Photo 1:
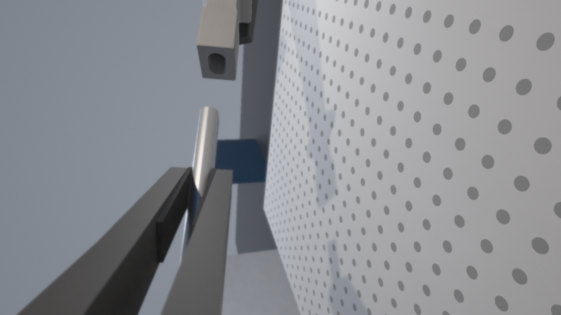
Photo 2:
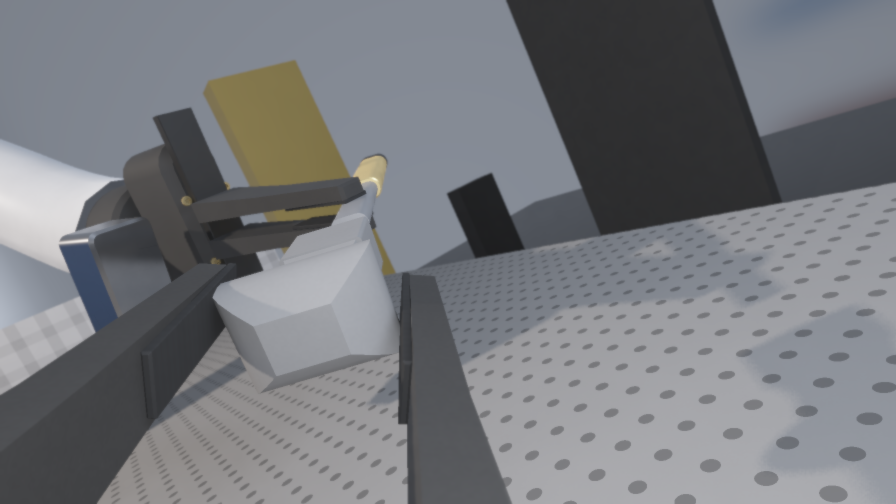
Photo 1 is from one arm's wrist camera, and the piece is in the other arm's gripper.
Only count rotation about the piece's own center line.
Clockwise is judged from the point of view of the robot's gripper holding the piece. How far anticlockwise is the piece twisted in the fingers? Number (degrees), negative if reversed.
21

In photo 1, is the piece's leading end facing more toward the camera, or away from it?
Toward

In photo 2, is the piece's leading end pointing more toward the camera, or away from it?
Away

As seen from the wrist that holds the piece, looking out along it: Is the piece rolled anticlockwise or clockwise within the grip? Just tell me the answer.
Anticlockwise

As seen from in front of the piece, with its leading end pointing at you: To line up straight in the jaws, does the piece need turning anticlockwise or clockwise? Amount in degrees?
Anticlockwise, 21 degrees
